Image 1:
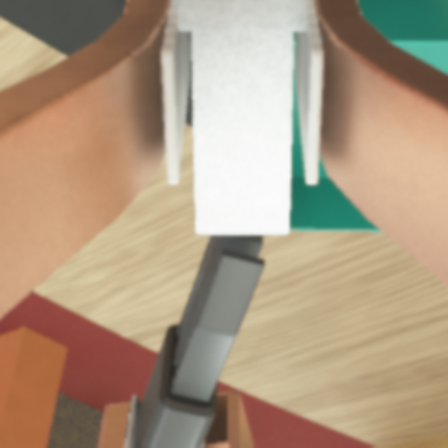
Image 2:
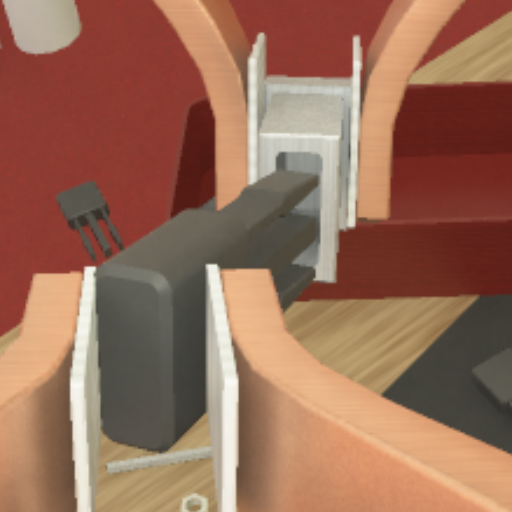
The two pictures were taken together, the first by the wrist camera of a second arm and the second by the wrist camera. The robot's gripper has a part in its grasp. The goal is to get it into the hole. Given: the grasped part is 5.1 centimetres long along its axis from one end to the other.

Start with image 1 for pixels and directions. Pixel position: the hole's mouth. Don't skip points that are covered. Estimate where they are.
(242, 190)
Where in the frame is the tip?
(243, 230)
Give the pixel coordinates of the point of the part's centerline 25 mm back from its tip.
(198, 349)
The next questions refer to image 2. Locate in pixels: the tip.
(296, 224)
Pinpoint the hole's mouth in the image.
(297, 210)
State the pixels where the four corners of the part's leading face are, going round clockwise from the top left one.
(276, 169), (319, 174), (315, 278), (274, 272)
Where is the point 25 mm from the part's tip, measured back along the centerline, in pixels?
(227, 282)
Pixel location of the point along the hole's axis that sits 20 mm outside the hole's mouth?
(290, 255)
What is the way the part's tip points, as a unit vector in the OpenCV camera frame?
[0.46, -0.36, 0.81]
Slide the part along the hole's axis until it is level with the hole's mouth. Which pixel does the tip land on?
(299, 209)
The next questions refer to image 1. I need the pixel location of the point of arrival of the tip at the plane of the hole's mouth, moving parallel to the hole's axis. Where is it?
(243, 191)
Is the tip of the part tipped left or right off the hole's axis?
right
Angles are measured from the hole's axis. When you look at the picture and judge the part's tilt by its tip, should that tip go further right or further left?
The tip should go further left.
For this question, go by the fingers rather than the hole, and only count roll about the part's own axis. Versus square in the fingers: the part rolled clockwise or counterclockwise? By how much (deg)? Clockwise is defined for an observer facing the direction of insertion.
0°
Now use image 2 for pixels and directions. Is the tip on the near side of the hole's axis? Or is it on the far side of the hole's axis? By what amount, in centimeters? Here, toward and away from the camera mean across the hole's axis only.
0.0 cm
